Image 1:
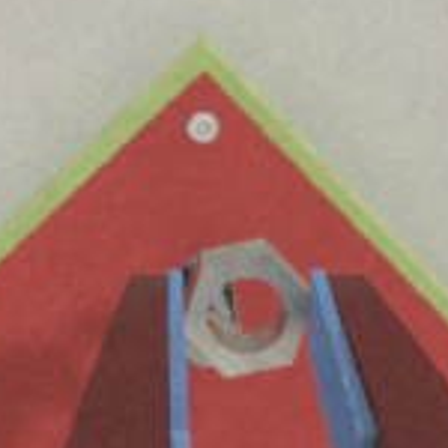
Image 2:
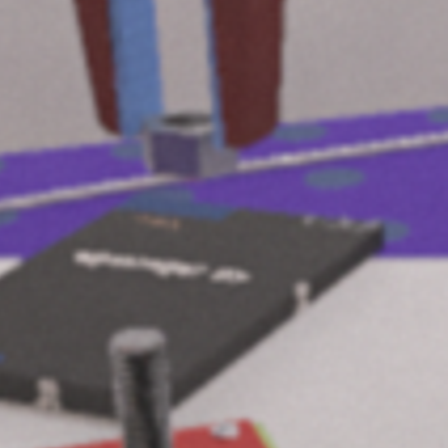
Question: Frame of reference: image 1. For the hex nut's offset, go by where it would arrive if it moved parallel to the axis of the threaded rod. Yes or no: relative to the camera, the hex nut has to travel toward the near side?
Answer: No

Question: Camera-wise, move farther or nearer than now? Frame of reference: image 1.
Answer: Farther

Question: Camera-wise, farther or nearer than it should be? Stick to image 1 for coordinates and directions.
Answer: Nearer

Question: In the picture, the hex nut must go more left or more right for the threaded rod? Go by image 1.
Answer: More left
